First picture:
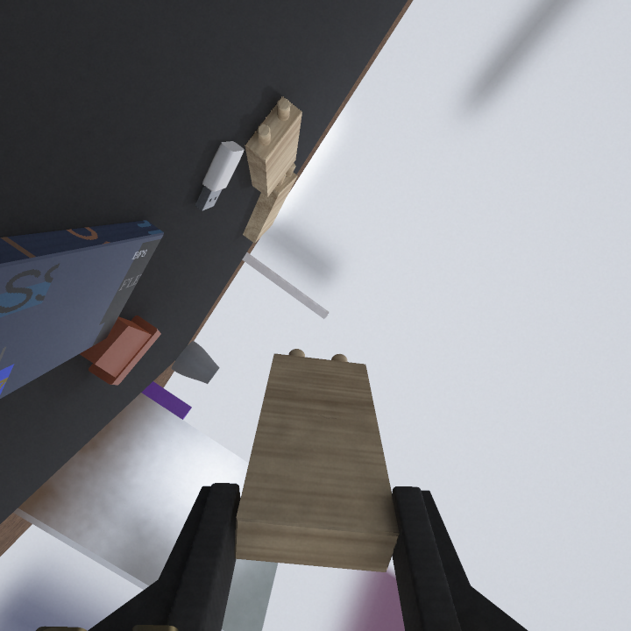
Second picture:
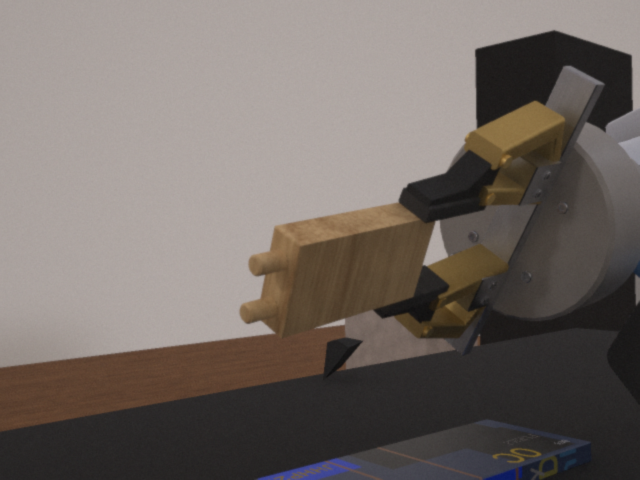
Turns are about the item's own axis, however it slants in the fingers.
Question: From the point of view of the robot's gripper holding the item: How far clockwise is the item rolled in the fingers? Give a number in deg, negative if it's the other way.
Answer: 7
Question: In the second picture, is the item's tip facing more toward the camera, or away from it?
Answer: Toward
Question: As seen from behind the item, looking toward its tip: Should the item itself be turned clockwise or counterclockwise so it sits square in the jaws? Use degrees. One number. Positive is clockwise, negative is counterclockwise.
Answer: -7
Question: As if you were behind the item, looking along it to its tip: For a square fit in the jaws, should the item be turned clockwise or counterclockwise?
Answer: Counterclockwise
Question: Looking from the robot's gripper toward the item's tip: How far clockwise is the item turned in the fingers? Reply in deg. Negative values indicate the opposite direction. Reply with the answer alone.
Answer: 7
